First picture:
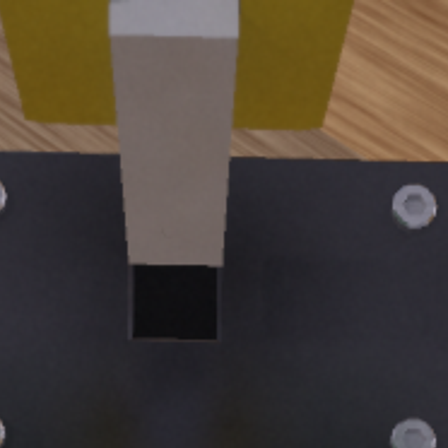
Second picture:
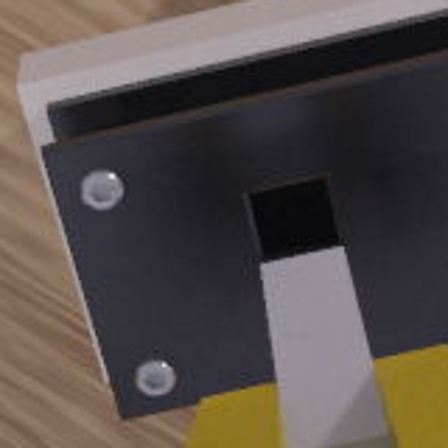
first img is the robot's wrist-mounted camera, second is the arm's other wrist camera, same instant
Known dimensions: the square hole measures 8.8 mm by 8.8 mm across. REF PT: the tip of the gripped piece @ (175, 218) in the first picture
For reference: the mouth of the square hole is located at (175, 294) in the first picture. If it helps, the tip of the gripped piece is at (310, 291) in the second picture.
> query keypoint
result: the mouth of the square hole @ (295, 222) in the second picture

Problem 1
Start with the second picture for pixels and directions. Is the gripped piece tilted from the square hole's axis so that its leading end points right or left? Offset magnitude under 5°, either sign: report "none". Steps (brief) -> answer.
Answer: Leading end at (310, 291)
20 mm back along its center line: (329, 389)
If it were straight, that would be at (331, 389)
The difference has a component of 1.6 px left
At about 10.89 px/mm, that's 1.6 / 10.89 = 0.1 mm
Its rear end leans asin(0.1 / 20) = 0° that way
=> none
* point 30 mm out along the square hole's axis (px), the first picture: (176, 149)
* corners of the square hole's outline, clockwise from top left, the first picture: (132, 251), (217, 253), (217, 338), (132, 336)
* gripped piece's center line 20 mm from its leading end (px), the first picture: (175, 101)
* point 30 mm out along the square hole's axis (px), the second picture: (322, 350)
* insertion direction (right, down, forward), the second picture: [-0.04, -0.44, 0.90]
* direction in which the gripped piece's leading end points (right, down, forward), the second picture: [-0.03, -0.45, 0.90]
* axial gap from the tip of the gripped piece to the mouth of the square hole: 17.4 mm
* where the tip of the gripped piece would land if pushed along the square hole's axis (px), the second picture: (295, 221)
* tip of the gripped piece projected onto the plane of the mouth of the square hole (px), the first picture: (175, 294)
